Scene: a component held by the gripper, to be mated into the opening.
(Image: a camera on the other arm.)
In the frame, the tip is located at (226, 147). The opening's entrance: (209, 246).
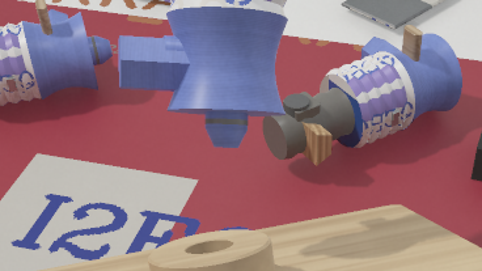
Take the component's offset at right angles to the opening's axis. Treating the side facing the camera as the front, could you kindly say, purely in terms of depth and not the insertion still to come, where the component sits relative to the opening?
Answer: Behind it

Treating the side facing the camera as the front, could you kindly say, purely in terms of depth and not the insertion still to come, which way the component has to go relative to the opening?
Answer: Toward the front

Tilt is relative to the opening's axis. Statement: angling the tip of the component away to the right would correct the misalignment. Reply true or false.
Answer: true

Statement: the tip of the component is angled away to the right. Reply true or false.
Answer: false

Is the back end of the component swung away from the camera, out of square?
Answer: Yes

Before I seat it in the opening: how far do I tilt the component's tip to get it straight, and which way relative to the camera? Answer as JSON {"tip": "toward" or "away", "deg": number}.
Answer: {"tip": "away", "deg": 8}

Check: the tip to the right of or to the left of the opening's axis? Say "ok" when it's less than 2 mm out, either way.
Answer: right

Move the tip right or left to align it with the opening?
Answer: left

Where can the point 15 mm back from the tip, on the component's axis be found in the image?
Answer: (227, 50)

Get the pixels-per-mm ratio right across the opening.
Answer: 6.2

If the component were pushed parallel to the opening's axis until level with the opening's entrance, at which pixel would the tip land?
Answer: (239, 231)
